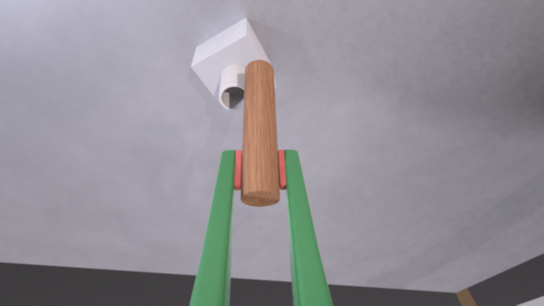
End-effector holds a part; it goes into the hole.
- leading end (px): [259, 71]
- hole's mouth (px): [234, 98]
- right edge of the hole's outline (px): [248, 98]
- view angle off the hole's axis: 33.1 degrees
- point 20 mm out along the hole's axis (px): [234, 119]
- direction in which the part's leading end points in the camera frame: [-0.02, -0.85, 0.53]
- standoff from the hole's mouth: 6 mm
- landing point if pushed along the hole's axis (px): [258, 66]
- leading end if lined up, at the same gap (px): [234, 104]

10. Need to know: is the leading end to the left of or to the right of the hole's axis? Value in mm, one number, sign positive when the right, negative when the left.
13

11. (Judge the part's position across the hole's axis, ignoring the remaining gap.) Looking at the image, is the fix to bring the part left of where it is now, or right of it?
The fix is to bring it left.

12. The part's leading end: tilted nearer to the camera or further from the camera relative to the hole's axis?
nearer

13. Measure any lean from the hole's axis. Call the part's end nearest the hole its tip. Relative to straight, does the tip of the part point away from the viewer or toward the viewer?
toward

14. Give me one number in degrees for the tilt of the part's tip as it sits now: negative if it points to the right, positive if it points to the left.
-2.0°

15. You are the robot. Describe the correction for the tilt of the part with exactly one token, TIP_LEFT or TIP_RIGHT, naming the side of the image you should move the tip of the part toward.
TIP_LEFT

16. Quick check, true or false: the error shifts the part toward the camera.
True

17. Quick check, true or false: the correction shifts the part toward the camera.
False
